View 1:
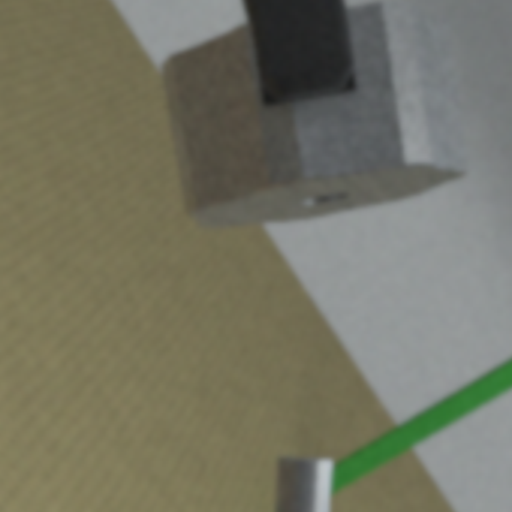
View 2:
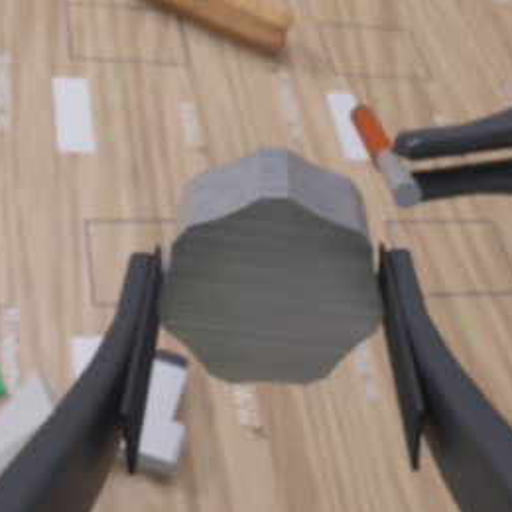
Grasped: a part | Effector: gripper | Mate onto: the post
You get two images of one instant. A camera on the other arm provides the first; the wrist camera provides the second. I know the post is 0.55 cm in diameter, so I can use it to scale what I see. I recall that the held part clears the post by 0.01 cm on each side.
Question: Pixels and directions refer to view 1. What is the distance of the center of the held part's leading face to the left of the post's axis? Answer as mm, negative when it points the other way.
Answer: -1
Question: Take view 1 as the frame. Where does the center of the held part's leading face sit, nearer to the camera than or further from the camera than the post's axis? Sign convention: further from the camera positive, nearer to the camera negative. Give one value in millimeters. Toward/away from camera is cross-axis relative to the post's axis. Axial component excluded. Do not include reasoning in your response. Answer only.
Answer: 27
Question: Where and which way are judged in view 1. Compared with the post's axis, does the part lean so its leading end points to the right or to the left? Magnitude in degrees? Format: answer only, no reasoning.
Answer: 13° right
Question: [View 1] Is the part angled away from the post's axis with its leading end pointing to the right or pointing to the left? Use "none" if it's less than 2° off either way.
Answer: Right
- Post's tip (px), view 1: (304, 458)
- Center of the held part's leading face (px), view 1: (325, 199)
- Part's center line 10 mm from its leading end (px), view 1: (312, 113)
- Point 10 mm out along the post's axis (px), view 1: (310, 360)
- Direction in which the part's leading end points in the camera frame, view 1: [0.16, 0.98, 0.14]
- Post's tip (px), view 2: (407, 195)
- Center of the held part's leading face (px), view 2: (270, 239)
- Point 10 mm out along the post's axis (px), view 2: (415, 209)
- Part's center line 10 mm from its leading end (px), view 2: (270, 272)
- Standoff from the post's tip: 30 mm
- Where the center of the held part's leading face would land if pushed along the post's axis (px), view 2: (270, 193)
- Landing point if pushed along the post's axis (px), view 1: (310, 449)
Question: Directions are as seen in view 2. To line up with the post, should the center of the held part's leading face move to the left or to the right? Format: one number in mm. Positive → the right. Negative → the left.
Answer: 26
